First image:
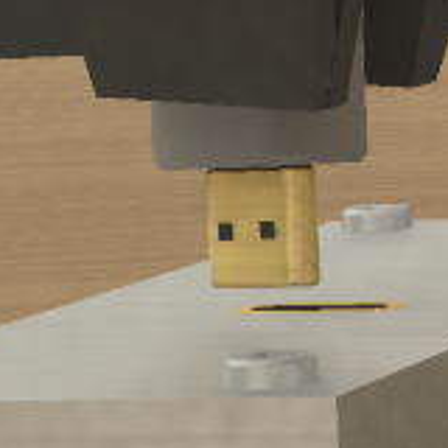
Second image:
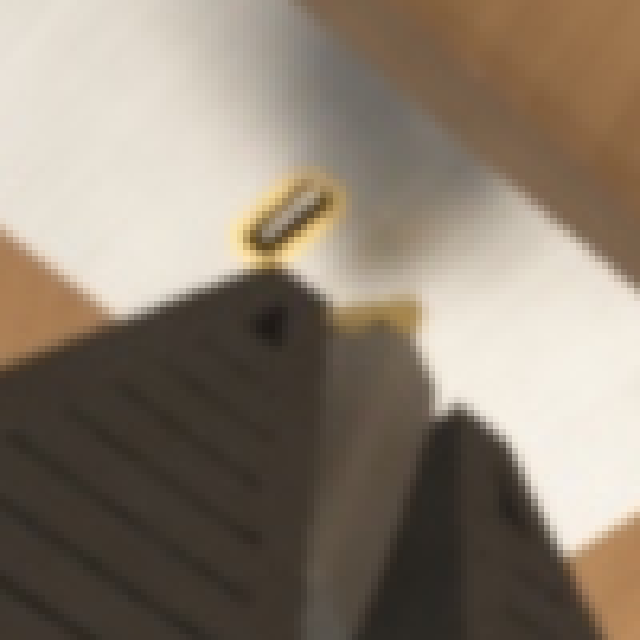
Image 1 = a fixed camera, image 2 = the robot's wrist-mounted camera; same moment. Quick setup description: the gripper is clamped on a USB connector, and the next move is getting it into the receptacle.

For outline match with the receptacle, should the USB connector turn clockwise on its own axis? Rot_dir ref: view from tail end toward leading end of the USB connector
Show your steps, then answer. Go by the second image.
Across its leading end, its midline runs from (325, 321) to (425, 306)
Matched to the receptacle, that would run from (340, 340) to (410, 286)
So it's rolled about 28° clockwise
Final answer: no
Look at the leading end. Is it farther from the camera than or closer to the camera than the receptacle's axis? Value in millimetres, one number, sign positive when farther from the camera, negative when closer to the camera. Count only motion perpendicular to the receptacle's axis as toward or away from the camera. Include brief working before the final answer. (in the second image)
The second image: leading end at (374, 313), receptacle at (287, 220)
The first image: leading end at (265, 287), receptacle at (321, 307)
Let g be the gap along the axis, d the offset away from the second image's camera, and s the offset to the right in the second image
s ≈ 8.2 mm
In the second image it looks 4.3 mm out along the axis: 0.64 g + 0.77 d - 0.04 s = 4.3
In the first image it looks 1.4 mm out along the axis: 0.99 g - 0.01 d - 0.11 s = 1.4
Solving: g = 2.4 mm, d = 4.0 mm
Final answer: 4.0
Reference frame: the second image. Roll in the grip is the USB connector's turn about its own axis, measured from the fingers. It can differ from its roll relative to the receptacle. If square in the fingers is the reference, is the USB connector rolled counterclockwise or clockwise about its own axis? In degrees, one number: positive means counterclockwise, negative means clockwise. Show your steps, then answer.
Across its leading end, its midline runs from (325, 321) to (425, 306)
Square in the fingers, that would run from (340, 340) to (410, 286)
So it's rolled about 28° clockwise
Final answer: -28
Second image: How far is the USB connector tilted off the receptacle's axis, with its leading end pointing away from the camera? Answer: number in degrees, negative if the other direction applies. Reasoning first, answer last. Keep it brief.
If it were straight, the USB connector would be seen about 42° from end-on
It's seen about 41° from end-on
Its tail end leans 42 - 41 = 1° closer to the camera, so its leading end points farther from the camera
Final answer: 1
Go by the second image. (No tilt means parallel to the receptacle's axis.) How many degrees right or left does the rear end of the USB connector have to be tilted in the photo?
4° right.
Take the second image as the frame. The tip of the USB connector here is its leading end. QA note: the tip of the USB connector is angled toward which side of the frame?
Right
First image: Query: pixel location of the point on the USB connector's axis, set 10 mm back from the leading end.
(258, 114)
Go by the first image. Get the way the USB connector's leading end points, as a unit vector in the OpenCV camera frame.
[0.04, 1.00, -0.03]
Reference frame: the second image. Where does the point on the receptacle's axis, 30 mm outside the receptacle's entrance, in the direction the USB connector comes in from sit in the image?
(184, 517)
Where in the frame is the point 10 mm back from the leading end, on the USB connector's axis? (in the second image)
(339, 400)
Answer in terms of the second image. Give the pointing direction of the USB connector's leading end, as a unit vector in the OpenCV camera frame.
[0.13, -0.61, 0.79]
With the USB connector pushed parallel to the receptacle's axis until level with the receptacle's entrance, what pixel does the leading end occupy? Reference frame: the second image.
(380, 293)
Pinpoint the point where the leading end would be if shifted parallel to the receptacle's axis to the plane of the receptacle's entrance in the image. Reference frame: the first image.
(267, 327)
